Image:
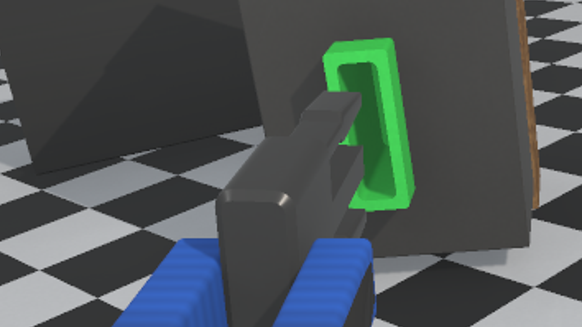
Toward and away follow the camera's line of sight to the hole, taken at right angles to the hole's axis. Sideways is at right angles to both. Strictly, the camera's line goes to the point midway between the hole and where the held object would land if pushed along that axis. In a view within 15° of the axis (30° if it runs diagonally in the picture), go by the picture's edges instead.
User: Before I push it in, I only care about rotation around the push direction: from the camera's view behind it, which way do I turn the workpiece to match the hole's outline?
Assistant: Counterclockwise

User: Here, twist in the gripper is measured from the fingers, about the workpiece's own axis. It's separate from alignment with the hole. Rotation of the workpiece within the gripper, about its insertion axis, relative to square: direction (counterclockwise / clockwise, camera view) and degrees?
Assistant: clockwise, 1.9°

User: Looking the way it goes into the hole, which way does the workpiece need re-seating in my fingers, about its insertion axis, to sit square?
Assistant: Counterclockwise

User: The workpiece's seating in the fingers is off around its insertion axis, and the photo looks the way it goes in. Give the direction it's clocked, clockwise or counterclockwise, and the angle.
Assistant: clockwise, 1.9°

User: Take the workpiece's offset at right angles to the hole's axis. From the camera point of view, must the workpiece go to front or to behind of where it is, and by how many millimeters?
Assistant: To behind, 1.8 mm

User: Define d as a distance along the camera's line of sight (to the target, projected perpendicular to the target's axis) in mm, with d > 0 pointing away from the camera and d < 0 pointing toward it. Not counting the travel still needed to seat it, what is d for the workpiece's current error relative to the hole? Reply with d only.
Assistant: -1.8

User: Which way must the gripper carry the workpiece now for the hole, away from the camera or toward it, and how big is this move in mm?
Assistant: Away from the camera, 1.8 mm.

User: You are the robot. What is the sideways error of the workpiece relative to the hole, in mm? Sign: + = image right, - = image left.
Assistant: -1.3 mm
